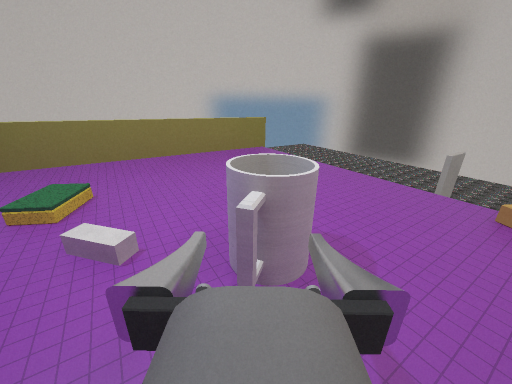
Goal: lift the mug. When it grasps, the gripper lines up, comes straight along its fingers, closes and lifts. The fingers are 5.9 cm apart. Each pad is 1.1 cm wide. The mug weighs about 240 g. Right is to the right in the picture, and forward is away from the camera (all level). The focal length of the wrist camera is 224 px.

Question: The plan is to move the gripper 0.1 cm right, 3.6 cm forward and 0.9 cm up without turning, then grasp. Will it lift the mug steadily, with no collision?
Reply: Yes.

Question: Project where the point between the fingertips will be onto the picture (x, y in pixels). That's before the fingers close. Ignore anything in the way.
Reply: [259, 200]

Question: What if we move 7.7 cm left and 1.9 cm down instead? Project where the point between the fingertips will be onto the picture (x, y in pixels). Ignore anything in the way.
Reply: [129, 265]

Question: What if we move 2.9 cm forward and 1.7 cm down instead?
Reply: [256, 237]
